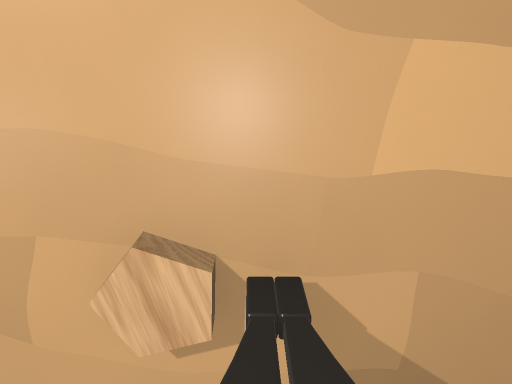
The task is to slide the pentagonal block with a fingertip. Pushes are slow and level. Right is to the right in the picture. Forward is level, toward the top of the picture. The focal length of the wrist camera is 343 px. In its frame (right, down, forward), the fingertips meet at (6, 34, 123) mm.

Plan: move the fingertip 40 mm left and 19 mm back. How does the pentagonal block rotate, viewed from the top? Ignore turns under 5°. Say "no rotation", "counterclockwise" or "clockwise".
clockwise
